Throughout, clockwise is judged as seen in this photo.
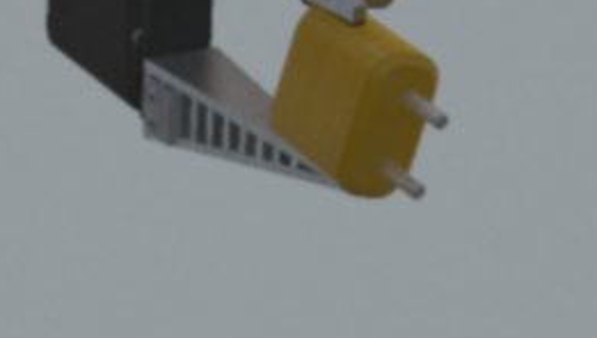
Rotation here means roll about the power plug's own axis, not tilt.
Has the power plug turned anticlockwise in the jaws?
no
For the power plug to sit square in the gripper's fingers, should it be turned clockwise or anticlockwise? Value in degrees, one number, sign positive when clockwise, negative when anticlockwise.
-16
